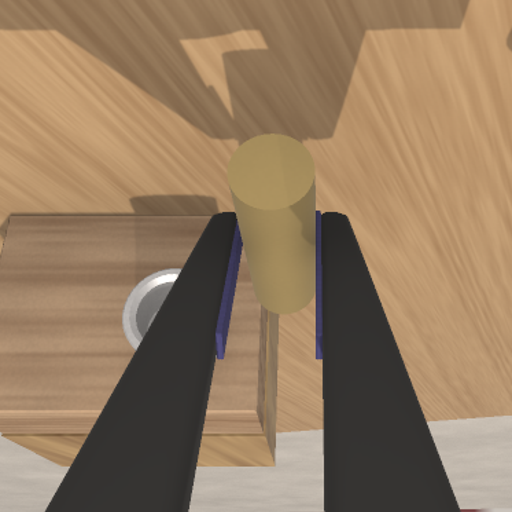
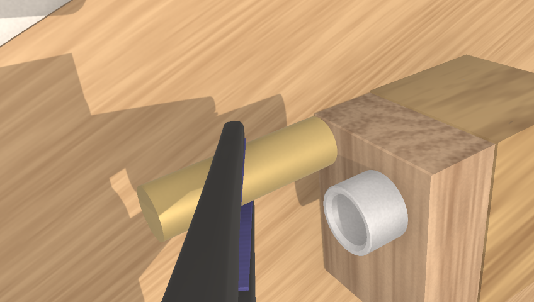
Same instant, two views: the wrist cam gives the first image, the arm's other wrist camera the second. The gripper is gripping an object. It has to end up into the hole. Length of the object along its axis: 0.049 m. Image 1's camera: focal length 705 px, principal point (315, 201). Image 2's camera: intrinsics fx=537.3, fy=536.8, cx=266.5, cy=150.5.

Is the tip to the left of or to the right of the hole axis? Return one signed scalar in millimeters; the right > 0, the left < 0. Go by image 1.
+26
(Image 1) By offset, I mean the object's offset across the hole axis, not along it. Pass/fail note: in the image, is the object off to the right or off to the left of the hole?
Off to the right
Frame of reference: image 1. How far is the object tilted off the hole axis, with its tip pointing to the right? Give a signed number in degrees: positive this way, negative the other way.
+1
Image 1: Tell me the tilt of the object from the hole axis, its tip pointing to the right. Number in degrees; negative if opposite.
+1
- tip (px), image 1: (285, 283)
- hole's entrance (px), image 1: (170, 312)
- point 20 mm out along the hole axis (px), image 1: (152, 276)
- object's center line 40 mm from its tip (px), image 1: (274, 198)
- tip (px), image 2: (320, 141)
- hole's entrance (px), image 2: (345, 221)
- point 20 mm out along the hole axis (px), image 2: (287, 250)
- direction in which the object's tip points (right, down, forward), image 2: [0.83, -0.35, 0.44]
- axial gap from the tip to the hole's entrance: 3 mm
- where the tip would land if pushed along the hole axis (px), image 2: (329, 137)
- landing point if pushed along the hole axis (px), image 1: (285, 289)
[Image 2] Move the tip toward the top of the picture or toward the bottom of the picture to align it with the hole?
down
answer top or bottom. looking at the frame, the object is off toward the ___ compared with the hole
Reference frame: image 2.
top
